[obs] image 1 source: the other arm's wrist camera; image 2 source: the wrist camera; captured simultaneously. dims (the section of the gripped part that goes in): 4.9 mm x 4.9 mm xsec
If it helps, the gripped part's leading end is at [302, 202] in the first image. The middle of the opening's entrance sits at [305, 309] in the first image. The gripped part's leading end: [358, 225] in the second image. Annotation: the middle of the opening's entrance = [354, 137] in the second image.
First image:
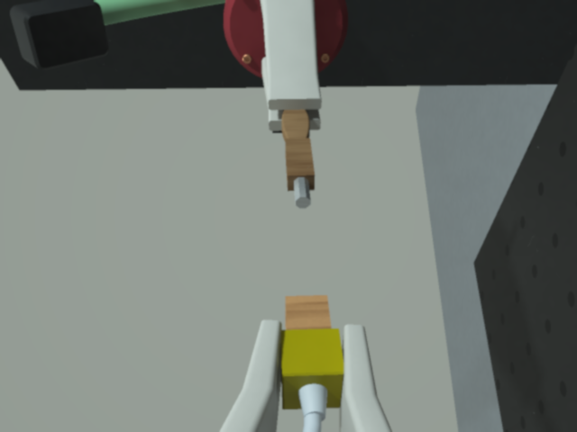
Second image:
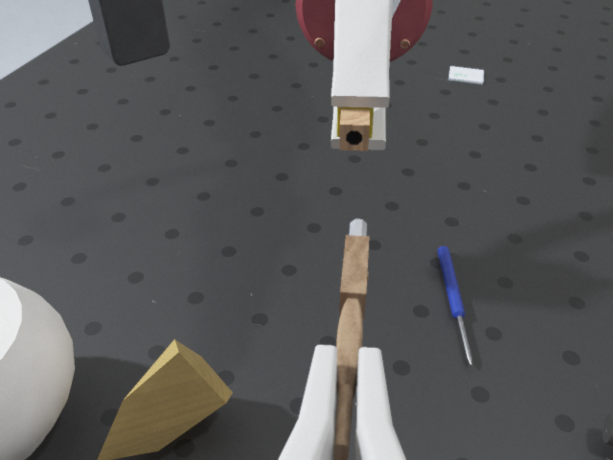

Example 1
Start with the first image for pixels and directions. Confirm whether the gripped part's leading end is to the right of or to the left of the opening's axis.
right
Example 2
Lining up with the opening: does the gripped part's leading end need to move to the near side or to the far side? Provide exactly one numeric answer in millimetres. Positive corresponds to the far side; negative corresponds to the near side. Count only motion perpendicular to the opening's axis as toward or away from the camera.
-2.7
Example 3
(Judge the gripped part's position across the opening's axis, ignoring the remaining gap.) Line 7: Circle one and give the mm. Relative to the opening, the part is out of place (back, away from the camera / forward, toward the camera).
Back, away from the camera, 2.7 mm
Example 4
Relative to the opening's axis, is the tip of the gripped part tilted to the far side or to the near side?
far side
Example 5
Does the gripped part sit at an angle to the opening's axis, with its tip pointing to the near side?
no
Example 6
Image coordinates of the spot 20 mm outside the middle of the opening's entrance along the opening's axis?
[301, 255]
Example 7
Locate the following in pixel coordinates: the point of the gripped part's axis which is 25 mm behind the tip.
[298, 158]
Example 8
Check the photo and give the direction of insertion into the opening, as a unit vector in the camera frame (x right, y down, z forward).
[0.04, 0.62, -0.78]
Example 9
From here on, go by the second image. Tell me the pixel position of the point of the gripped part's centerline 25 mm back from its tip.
[354, 283]
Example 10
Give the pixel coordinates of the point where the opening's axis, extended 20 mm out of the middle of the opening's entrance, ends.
[352, 168]
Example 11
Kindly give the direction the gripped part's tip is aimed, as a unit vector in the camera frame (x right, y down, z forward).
[0.11, -0.62, 0.78]
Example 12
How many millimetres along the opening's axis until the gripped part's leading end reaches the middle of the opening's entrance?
47.6 mm
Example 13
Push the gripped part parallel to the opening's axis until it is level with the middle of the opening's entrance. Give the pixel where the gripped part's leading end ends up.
[360, 143]
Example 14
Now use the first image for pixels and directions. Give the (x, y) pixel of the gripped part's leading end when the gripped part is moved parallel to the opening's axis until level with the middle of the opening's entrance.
[314, 316]
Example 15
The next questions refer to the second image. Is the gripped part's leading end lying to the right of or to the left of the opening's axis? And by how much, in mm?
2.5 mm right
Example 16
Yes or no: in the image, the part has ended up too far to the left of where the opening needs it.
No
